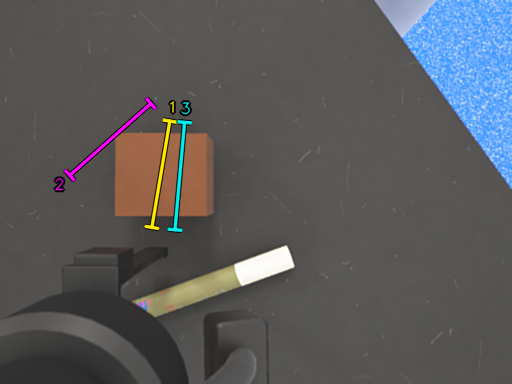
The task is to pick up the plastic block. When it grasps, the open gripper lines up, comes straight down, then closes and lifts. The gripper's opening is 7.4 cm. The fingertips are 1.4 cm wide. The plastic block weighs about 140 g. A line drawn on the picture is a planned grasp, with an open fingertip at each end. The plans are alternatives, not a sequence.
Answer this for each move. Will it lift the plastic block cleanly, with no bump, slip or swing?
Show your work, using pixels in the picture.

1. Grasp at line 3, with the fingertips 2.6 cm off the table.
Open fingertips: (174, 229) and (184, 122)
Way in: clear.
The fingers overlap it by 2.3 cm from their tips.
Width at the pads: 5.3 cm
Once gripped, the pads press on it about 5° from head-on.
Weight: about 140 g
Center of mass: (168, 176), 0.8 cm horizontally from the middle of where it's gripped
The pads can hold that.
Answer: Yes

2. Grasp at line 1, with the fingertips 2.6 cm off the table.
Open fingertips: (151, 227) and (169, 121)
Way in: clear.
The fingers overlap it by 2.3 cm from their tips.
Width at the pads: 5.4 cm
Once gripped, the pads press on it about 10° from head-on.
Weight: about 140 g
Center of mass: (168, 176), 0.5 cm horizontally from the middle of where it's gripped
The pads can hold that.
Answer: Yes
